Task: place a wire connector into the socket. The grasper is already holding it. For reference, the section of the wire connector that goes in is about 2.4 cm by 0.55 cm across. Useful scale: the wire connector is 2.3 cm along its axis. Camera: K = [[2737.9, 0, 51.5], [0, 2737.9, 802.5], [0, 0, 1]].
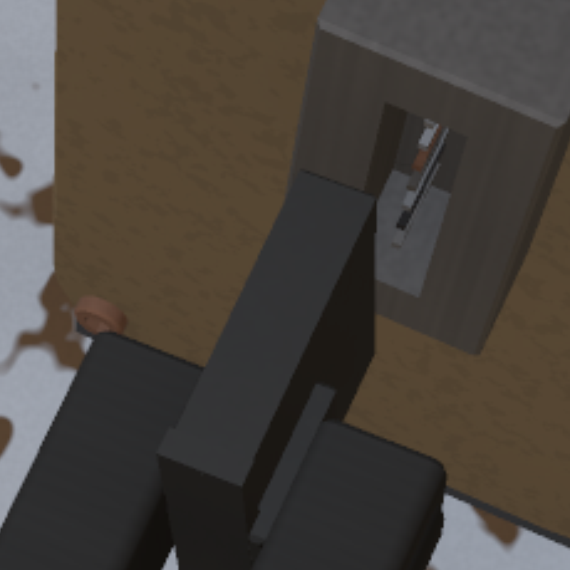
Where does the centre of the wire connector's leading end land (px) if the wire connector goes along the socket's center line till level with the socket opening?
(381, 180)
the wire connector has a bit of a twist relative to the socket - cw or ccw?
ccw
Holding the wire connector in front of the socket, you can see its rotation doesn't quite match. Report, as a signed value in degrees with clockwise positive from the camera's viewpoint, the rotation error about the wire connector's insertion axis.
-6 degrees
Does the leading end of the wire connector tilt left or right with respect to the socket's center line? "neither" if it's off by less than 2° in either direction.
neither
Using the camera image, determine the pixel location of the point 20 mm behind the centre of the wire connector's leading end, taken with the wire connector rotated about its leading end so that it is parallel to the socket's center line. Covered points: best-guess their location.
(223, 503)
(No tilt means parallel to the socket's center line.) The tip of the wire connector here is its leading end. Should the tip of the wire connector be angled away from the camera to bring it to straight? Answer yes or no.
yes
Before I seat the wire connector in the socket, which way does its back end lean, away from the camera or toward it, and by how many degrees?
Away from the camera, by 2 degrees.
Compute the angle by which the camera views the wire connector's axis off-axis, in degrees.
66°
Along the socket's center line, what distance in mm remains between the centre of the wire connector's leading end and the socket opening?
7.1 mm
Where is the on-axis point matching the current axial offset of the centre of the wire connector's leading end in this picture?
(363, 287)
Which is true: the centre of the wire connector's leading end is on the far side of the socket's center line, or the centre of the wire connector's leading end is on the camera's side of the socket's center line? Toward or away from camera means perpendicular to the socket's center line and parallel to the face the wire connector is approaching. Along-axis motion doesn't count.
Camera's side
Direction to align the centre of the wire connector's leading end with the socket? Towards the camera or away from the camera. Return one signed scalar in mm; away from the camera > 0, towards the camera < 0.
1.9
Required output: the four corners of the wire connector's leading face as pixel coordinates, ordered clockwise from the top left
(301, 166), (378, 194), (377, 349), (308, 323)
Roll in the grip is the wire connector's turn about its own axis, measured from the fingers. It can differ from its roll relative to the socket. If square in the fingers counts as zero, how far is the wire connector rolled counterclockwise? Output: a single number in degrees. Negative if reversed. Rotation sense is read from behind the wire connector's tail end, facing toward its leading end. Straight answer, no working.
2
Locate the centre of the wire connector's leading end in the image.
(341, 262)
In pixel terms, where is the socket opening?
(403, 205)
